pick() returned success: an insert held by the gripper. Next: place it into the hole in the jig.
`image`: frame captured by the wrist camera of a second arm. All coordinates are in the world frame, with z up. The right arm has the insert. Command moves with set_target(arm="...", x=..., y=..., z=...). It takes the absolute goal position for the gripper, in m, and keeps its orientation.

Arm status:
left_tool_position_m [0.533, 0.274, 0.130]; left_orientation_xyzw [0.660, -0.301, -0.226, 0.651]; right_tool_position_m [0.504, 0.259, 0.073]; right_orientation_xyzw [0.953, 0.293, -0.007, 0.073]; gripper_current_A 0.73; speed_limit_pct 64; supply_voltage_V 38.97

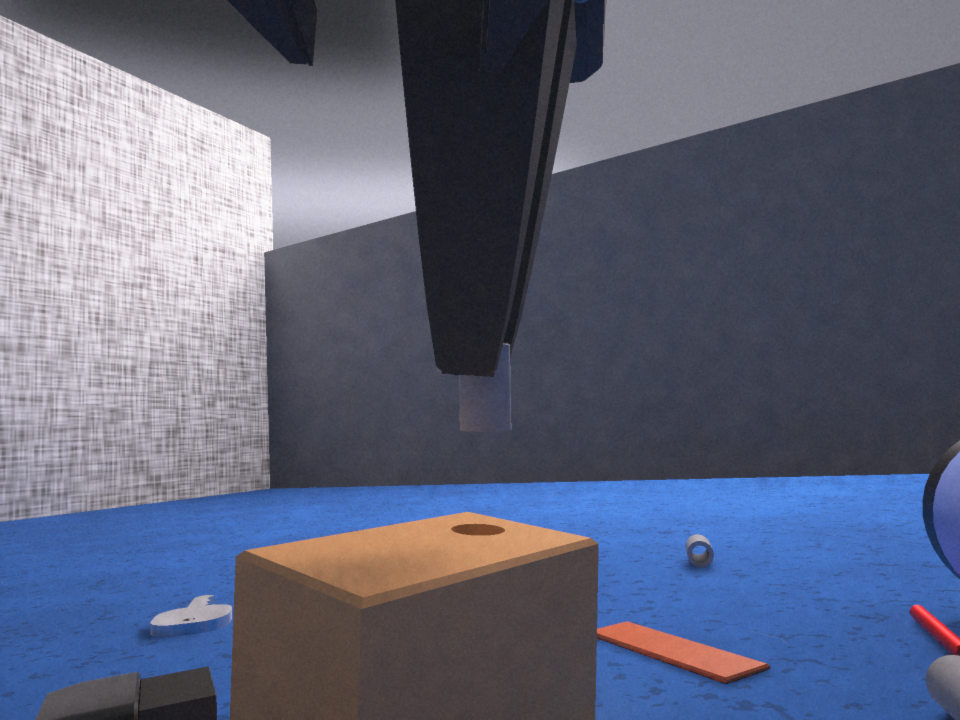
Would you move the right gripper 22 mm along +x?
set_target(arm="right", x=0.526, y=0.259, z=0.073)
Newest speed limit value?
64%
